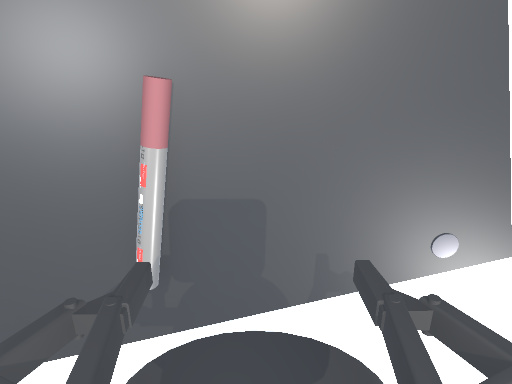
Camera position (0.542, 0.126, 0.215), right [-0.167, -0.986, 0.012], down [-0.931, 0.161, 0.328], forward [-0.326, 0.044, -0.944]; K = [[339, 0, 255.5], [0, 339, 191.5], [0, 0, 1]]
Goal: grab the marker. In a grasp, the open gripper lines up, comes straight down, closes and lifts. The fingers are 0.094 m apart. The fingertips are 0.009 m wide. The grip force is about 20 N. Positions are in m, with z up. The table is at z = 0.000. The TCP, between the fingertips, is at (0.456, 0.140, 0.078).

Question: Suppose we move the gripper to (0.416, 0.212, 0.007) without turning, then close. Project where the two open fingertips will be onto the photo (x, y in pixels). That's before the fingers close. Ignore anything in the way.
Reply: (96, 280) and (229, 279)

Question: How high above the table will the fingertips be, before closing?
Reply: 0.007 m

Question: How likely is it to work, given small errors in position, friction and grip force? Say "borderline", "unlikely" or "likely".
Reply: likely

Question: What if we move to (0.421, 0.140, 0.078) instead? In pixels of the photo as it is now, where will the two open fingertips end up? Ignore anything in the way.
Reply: (170, 332) and (358, 329)

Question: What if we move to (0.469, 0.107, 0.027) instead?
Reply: (224, 198) and (384, 196)

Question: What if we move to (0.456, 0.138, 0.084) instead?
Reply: (154, 278) and (363, 276)
